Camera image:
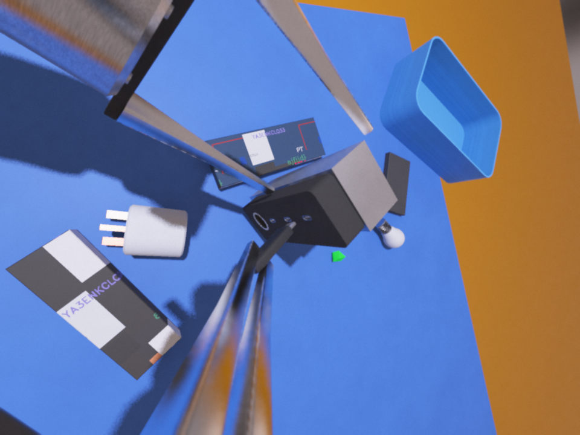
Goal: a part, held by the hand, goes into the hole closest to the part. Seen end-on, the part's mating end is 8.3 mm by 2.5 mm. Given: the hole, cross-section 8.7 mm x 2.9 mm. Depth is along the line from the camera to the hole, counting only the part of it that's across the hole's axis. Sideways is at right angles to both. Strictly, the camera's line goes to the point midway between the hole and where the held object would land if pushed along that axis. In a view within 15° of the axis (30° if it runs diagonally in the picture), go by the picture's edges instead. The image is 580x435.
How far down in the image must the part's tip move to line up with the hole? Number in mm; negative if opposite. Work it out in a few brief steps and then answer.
Leading end at [291, 224], hole at [306, 217]
Gap along the axis ≈ 12.4 mm
Pushed straight in, it lands at [304, 212]
Its miss has a component of 5.8 px up in the image
Scale that way ≈ 1.51 px/mm
Offset = 5.8 / 1.51 = 3.8 mm
Final answer: 3.8

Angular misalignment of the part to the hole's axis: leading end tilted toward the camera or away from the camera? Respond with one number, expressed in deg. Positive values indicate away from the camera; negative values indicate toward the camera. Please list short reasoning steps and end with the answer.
If it were straight, the part would be seen about 68° from end-on
It's seen about 50° from end-on
Its rear end leans 68 - 50 = 18° toward the camera, so its leading end points away from the camera
Final answer: 18

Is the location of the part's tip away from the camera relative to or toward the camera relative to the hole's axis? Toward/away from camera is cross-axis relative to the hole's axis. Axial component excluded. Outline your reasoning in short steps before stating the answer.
Leading end at [291, 224], hole at [306, 217]
Gap along the axis ≈ 12.4 mm
Pushed straight in, it lands at [304, 212]
Its miss has a component of 1.7 px toward the camera
Scale that way ≈ 0.67 px/mm
Offset = 1.7 / 0.67 = 2.5 mm
Final answer: Toward

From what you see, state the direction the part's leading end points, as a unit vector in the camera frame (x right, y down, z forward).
[0.52, -0.55, 0.66]

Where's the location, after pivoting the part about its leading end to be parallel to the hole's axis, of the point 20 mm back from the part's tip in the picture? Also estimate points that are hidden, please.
[269, 244]
